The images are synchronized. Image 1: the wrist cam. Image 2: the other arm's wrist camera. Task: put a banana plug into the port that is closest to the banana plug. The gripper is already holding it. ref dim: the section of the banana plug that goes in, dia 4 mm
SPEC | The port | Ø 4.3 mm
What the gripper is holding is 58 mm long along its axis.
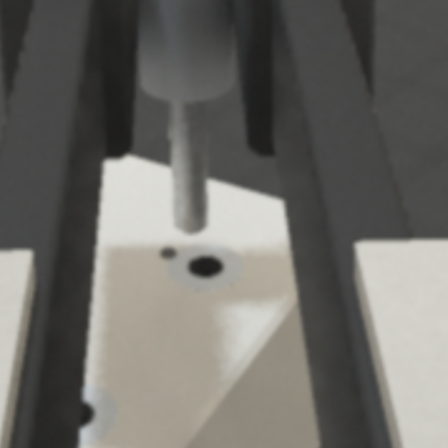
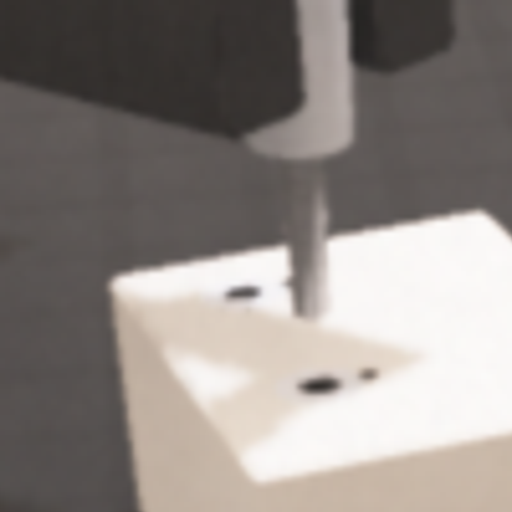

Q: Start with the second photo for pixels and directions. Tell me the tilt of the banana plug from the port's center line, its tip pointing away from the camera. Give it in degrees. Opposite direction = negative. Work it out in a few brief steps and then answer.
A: If it were straight, the banana plug would be seen about 68° from end-on
It's seen about 66° from end-on
Its tail end leans 68 - 66 = 2° nearer to the camera, so its tip points further from the camera
=> 2
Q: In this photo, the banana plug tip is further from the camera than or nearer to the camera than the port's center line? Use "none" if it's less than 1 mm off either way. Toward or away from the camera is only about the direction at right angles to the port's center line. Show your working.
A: The second photo: tip at (312,316), port at (319,386)
The first photo: tip at (191,227), port at (205,266)
Let g be the gap along the axis, d the offset away from the second photo's camera, and s the offset to the right in the second photo
s ≈ 0.0 mm
In the second photo it looks 6.7 mm out along the axis: 0.92 g + 0.39 d = 6.7
In the first photo it looks 4.2 mm out along the axis: 0.81 g - 0.42 d + 0.42 s = 4.2
Solving: g = 6.3 mm, d = 2.2 mm
=> further
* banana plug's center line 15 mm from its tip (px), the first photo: (187,106)
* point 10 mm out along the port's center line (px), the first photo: (203,192)
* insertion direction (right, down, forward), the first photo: [0.04, 0.93, 0.37]
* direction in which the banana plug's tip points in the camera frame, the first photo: [0.03, 0.95, 0.32]
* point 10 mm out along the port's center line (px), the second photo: (309,289)
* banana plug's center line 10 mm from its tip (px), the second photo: (305,218)
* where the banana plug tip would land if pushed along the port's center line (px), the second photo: (318,377)
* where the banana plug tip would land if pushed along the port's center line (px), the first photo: (192,275)
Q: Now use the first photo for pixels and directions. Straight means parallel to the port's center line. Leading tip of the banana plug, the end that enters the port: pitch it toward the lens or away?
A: Away
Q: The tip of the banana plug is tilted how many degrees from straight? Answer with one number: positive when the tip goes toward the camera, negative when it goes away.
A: +3°
